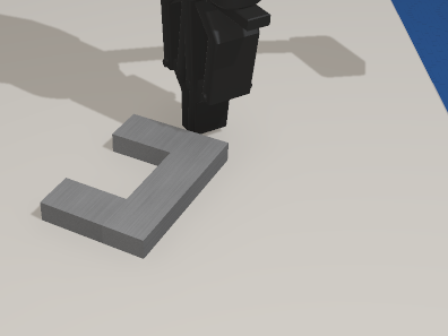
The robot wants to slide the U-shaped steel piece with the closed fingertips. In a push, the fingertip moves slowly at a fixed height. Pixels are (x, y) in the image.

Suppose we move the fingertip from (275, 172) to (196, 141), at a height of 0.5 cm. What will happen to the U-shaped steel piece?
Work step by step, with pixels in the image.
In the image, it goes mostly left.
The center of mass is at (146, 183).
The push's line passes above the center of mass.
Pushing left, above the center of mass, turns it counterclockwise.
Answer: It slides, and turns counterclockwise by about 25° (seen from above).
